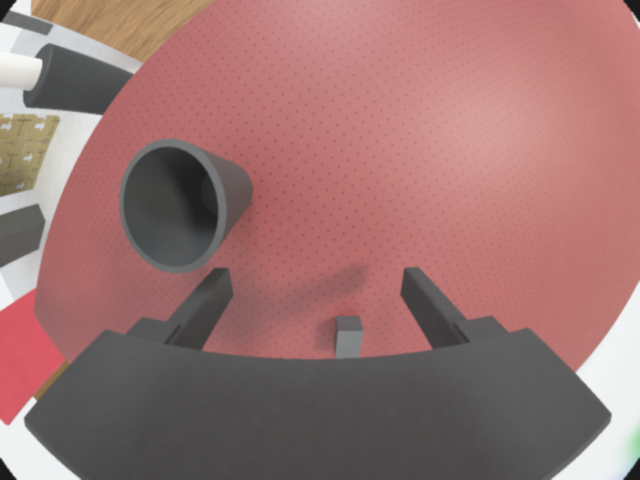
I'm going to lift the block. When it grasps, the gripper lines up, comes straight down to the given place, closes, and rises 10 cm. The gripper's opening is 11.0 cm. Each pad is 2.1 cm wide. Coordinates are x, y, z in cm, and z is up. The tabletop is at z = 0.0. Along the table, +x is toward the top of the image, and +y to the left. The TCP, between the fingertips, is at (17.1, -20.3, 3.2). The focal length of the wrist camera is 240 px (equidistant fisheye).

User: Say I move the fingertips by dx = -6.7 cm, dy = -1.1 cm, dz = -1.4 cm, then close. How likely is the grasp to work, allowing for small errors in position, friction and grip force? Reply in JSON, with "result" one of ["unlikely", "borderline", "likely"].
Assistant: {"result": "borderline"}

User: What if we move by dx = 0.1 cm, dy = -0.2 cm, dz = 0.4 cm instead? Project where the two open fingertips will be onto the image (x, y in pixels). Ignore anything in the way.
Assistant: (233, 283) and (406, 282)

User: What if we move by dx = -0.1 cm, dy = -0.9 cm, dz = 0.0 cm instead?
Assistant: (245, 283) and (412, 282)

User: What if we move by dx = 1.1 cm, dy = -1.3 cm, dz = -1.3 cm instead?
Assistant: (254, 259) and (414, 258)

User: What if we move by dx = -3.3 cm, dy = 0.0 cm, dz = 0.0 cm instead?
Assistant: (239, 322) and (394, 322)

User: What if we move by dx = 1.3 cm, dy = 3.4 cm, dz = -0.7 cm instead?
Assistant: (188, 258) and (348, 259)

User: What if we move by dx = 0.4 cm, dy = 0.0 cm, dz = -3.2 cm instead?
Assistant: (244, 258) and (388, 257)

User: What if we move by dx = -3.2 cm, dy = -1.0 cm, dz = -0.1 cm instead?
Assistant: (253, 321) and (407, 318)

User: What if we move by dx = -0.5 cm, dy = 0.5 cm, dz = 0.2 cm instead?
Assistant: (225, 289) and (393, 289)
